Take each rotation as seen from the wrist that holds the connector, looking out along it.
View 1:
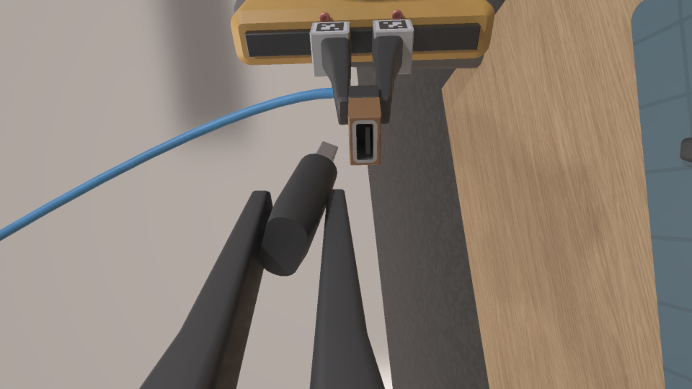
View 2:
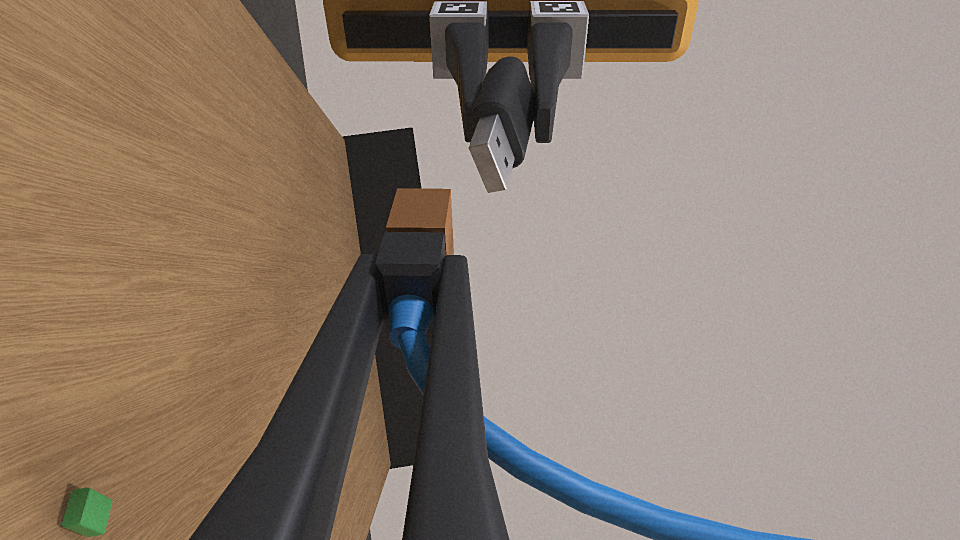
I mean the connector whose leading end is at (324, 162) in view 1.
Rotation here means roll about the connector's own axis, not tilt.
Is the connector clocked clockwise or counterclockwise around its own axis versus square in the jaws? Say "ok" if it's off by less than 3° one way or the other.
clockwise
